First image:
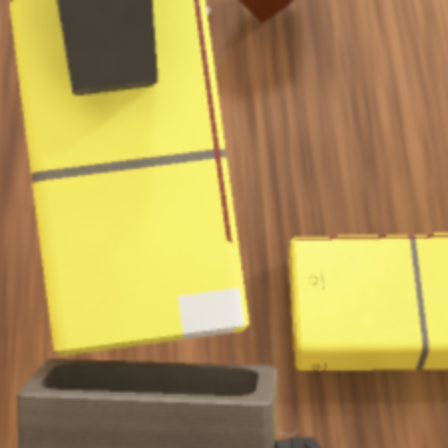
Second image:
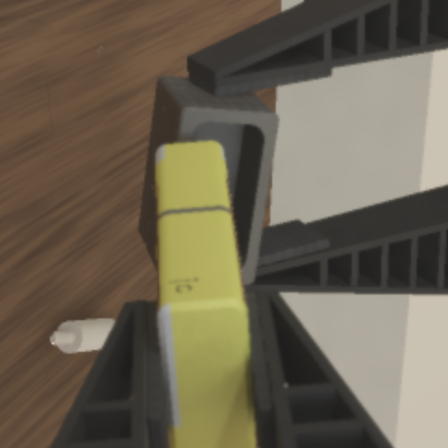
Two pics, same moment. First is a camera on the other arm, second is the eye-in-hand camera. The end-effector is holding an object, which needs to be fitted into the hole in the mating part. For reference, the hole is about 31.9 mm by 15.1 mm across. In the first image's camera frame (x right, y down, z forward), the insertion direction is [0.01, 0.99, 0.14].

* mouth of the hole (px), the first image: (150, 378)
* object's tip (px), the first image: (150, 341)
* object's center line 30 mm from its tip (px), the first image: (125, 149)
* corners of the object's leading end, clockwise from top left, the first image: (61, 351), (235, 327), (245, 330), (60, 355)
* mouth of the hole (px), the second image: (219, 199)
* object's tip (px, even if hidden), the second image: (193, 209)
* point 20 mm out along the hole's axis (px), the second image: (246, 237)
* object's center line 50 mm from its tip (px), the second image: (206, 368)
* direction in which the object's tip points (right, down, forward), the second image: [-0.04, -0.38, 0.93]
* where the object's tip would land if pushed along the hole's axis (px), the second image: (189, 202)
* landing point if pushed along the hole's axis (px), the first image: (151, 367)

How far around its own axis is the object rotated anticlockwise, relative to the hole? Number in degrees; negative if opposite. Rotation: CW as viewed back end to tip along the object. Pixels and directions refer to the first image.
+13

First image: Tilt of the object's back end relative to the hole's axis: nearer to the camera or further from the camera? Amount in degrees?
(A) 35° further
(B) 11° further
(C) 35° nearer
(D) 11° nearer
B

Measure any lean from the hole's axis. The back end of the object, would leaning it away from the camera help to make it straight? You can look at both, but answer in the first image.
No

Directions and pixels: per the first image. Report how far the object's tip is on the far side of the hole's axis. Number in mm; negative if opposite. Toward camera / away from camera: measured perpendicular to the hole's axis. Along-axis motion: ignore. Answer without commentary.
+6

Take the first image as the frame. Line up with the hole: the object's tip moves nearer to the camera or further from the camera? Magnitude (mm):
nearer, 6 mm

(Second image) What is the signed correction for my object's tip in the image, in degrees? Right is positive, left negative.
-10°

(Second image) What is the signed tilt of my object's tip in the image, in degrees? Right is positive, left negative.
10°
